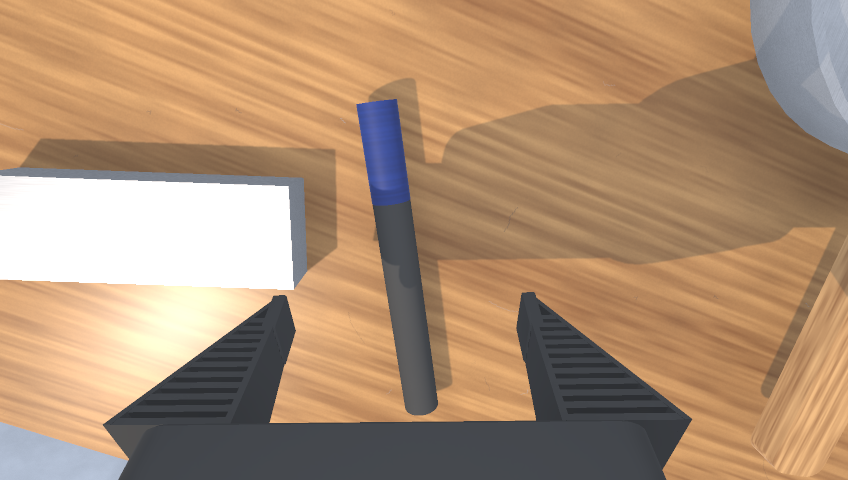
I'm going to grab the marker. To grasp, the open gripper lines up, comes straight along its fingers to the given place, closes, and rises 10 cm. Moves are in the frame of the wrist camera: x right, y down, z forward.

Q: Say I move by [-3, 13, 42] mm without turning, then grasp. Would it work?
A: Yes

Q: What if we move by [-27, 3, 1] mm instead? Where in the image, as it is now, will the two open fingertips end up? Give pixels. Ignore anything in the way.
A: [215, 322] and [441, 320]

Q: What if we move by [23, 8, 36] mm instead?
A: [368, 318] and [554, 316]

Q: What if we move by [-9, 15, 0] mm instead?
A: [266, 355] and [493, 352]

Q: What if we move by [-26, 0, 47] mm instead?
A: [265, 296] and [440, 294]

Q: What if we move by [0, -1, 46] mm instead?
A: [321, 294] and [497, 292]

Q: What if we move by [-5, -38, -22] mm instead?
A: [254, 200] and [518, 196]
